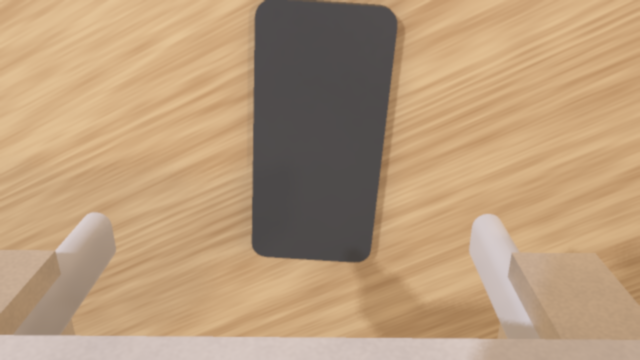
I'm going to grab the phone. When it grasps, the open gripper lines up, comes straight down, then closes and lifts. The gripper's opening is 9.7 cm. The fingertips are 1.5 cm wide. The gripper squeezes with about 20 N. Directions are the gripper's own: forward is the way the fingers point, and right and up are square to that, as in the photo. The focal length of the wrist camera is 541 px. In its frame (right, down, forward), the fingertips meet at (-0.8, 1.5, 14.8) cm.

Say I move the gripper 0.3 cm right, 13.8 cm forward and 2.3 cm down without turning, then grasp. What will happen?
It's held firmly, and lifts cleanly.

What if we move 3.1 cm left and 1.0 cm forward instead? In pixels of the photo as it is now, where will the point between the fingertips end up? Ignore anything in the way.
(187, 217)

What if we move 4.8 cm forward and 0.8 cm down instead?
(300, 188)

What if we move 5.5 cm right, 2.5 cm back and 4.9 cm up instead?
(563, 81)

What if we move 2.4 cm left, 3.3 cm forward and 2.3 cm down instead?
(230, 244)
